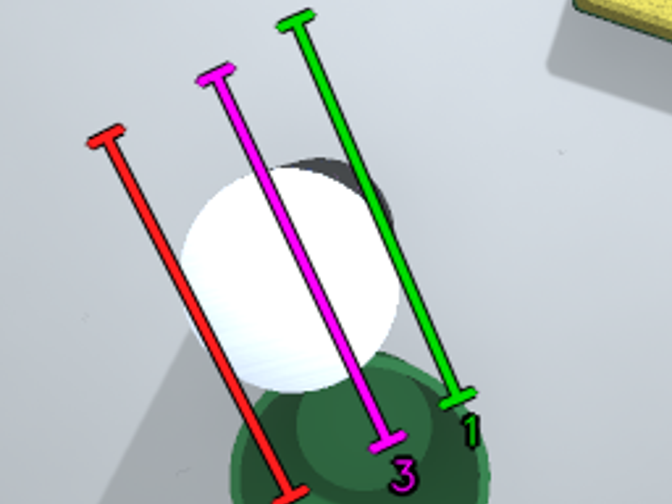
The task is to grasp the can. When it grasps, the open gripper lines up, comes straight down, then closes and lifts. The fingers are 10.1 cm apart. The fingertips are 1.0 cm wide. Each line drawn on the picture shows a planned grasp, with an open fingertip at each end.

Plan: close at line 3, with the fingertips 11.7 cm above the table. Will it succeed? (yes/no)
yes
